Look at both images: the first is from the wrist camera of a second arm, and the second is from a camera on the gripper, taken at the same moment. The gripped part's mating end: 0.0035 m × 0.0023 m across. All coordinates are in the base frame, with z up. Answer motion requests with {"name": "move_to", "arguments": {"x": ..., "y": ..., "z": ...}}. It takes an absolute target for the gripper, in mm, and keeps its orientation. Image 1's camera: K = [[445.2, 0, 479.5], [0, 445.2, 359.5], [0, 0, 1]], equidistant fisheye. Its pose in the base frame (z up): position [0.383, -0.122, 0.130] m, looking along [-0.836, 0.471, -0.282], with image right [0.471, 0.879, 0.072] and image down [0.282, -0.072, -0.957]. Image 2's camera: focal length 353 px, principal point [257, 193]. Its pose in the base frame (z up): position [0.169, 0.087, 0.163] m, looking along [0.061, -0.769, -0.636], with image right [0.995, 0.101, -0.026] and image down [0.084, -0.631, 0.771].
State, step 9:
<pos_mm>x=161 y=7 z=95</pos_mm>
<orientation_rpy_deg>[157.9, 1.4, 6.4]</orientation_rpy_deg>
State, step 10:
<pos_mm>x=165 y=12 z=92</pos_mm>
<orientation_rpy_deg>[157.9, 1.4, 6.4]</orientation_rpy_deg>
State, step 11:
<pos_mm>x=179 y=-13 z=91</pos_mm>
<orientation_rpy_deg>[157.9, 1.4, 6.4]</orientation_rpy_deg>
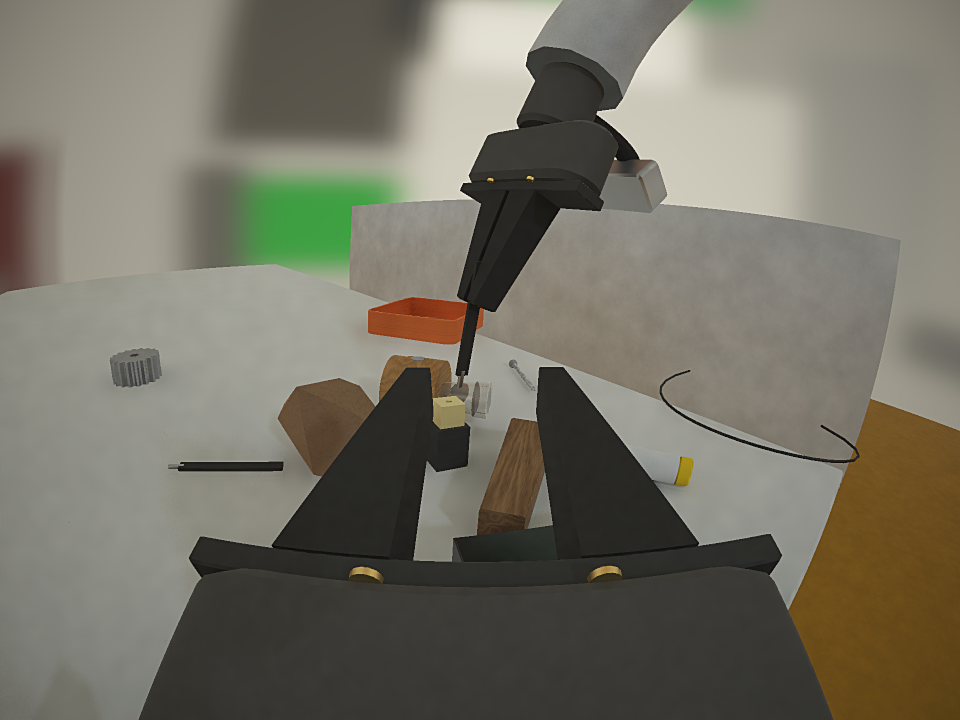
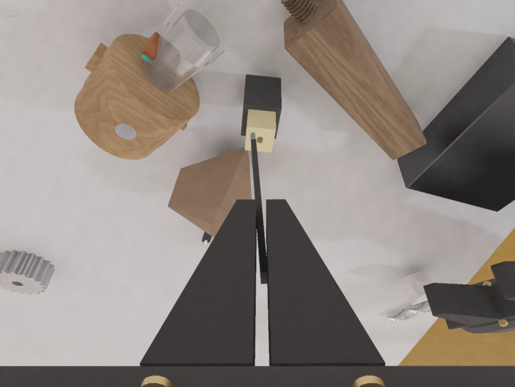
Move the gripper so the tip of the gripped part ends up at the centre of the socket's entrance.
{"name": "move_to", "arguments": {"x": 183, "y": -21, "z": 85}}
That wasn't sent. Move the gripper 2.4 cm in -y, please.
{"name": "move_to", "arguments": {"x": 179, "y": -37, "z": 91}}
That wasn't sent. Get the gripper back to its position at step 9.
{"name": "move_to", "arguments": {"x": 161, "y": 7, "z": 95}}
